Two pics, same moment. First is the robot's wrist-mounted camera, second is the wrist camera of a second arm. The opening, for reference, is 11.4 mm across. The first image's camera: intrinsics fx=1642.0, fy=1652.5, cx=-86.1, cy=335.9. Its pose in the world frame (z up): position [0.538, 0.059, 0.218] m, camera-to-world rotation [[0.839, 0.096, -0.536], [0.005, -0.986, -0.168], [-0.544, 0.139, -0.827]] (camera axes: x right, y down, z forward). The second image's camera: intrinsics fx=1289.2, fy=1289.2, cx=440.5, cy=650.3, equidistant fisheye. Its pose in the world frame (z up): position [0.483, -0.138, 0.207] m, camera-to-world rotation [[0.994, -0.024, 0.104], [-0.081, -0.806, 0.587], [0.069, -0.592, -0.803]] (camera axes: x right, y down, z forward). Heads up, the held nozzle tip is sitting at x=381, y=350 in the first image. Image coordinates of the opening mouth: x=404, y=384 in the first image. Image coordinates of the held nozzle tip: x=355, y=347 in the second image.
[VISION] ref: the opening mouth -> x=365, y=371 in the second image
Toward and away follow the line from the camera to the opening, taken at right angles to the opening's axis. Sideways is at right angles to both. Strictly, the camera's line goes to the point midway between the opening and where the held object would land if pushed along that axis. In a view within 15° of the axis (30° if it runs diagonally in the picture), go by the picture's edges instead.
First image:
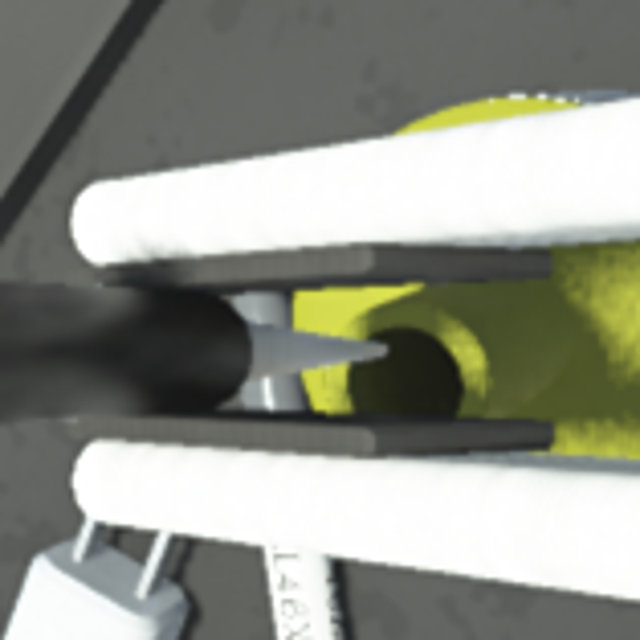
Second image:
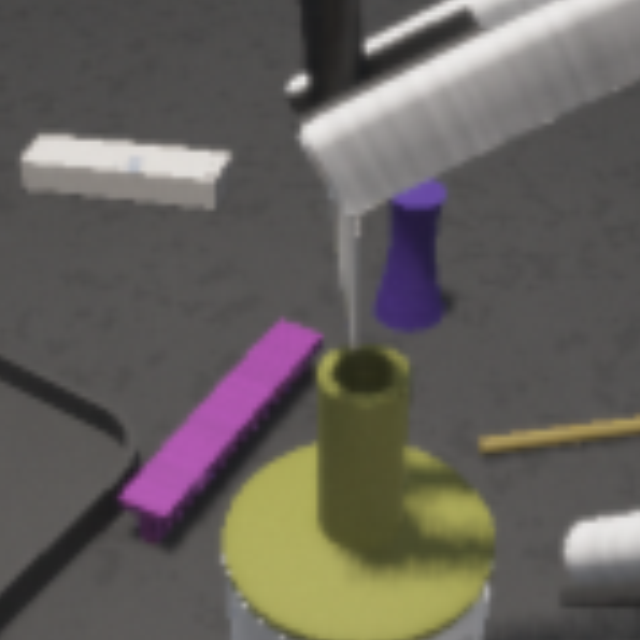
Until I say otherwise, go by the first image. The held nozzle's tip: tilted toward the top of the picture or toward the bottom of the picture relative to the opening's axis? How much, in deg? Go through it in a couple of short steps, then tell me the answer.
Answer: Tip at x=381, y=350
50 mm back along its center line: x=116, y=351
If it were straight, that would be at x=161, y=454
The difference has a component of 112.2 px toward the top of the picture
At about 14.29 px/mm, that's 112.2 / 14.29 = 7.9 mm
Its rear end leans asin(7.9 / 50) = 9° that way, so its tip points toward the bottom of the picture
Answer: down, 9°
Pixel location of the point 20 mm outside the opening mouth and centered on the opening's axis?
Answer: x=335, y=422
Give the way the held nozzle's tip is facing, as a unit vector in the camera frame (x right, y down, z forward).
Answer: [0.60, 0.00, 0.80]
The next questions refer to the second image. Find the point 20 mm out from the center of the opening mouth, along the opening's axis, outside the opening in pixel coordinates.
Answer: x=368, y=278
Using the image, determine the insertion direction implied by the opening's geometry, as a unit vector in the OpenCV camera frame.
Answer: [-0.07, 0.59, 0.80]
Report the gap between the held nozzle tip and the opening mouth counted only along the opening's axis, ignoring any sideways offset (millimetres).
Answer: 2.4 mm
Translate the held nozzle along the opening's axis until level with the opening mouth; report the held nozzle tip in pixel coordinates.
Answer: x=354, y=358
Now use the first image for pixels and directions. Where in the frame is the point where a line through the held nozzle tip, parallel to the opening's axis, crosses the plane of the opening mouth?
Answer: x=389, y=346
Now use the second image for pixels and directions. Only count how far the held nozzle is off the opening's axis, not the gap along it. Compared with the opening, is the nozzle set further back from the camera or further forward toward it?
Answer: Further back
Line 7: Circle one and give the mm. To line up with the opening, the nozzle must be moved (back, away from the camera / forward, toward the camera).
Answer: Forward, toward the camera, 3.4 mm
